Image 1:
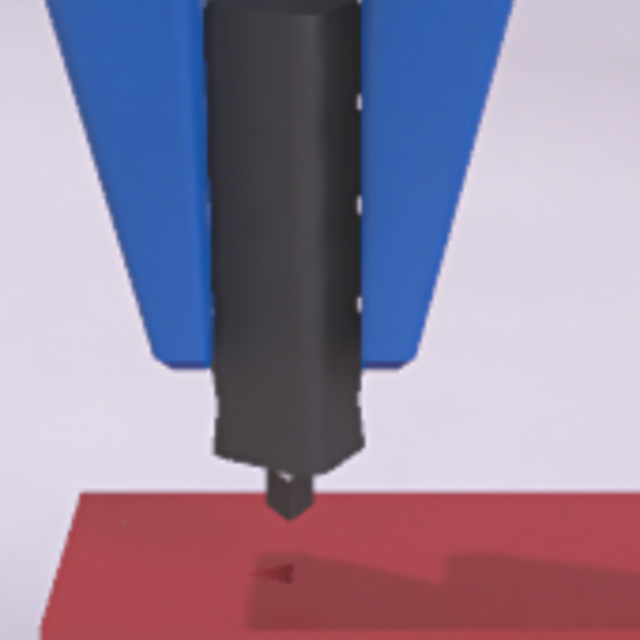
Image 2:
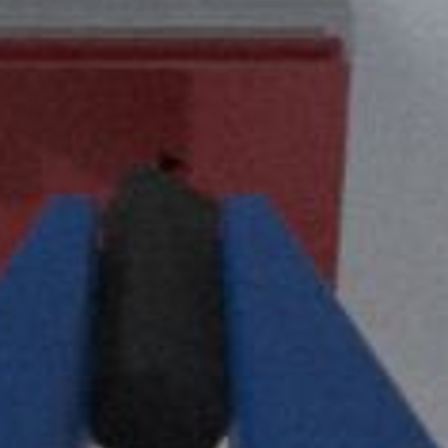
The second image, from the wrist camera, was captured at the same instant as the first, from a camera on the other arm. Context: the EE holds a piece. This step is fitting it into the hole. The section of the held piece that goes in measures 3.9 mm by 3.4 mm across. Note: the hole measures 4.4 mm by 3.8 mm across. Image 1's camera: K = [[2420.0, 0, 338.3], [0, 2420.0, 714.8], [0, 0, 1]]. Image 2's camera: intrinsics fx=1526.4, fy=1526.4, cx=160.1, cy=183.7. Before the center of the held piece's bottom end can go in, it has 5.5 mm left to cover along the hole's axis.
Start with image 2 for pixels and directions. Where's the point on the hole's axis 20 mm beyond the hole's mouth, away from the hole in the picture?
[171, 270]
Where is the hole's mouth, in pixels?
[171, 167]
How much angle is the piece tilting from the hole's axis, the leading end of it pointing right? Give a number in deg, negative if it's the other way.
0
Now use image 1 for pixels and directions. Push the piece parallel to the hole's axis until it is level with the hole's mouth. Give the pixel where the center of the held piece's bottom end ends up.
[290, 573]
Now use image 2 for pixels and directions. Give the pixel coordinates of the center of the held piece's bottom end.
[160, 193]
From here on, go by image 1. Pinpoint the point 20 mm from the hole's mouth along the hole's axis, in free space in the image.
[274, 338]
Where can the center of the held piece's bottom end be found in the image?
[290, 511]
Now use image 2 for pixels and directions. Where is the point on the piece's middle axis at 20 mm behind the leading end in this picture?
[160, 291]
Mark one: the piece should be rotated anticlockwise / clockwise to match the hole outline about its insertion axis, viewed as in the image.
anticlockwise
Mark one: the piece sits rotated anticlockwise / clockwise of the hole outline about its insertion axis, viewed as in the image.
clockwise
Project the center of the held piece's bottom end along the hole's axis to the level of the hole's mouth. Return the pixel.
[160, 167]
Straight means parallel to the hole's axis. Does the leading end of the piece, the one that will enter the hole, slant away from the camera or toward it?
away
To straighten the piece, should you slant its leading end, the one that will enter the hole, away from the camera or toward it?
toward
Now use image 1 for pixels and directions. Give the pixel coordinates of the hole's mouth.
[277, 573]
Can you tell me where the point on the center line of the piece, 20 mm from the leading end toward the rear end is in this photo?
[286, 274]
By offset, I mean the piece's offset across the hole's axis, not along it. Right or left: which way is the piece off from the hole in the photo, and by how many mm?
Right, 1 mm
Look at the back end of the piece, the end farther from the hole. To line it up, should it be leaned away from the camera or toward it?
Away
